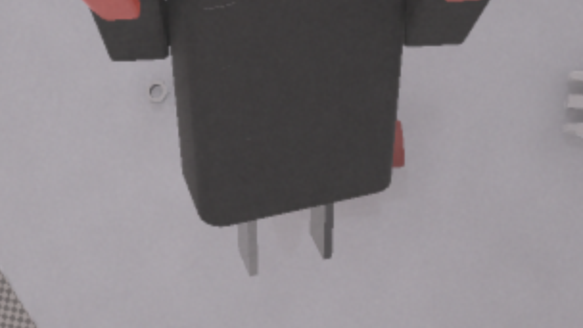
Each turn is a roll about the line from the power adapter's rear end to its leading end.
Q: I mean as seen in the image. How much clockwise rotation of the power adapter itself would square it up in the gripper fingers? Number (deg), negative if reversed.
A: 15
